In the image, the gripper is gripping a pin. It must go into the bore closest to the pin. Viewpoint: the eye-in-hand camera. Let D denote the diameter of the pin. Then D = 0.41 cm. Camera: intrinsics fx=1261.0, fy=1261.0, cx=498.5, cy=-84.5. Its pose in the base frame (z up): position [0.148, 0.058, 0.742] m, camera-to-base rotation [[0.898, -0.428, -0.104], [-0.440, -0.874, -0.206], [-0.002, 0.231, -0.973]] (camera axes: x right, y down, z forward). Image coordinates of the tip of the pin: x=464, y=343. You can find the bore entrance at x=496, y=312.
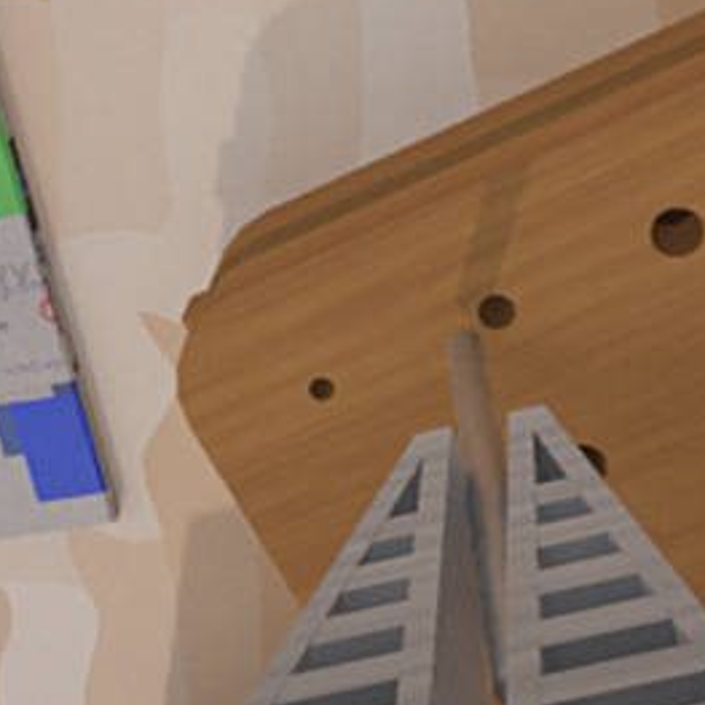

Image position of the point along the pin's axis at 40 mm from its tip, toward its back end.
x=499, y=553
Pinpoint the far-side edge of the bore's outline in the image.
x=496, y=329
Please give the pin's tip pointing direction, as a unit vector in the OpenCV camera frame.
[-0.10, -0.11, 0.99]
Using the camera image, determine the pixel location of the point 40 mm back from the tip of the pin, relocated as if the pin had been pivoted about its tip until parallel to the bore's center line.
x=450, y=606
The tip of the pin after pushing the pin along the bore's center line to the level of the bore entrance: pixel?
x=465, y=332
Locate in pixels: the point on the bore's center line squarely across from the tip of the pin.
x=496, y=322
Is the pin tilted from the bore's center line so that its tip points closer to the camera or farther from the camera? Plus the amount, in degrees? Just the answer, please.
farther, 7°
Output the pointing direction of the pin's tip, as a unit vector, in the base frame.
[-0.15, -0.06, -0.99]
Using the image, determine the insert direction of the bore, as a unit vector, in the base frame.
[0.00, 0.00, -1.00]
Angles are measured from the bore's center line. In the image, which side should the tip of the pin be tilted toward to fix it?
Right
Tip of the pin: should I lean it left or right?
Right.
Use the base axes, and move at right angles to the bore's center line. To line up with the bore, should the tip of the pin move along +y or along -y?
+y
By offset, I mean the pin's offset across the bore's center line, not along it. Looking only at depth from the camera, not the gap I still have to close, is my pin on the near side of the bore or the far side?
It's on the far side.
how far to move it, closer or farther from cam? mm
closer, 2.8 mm
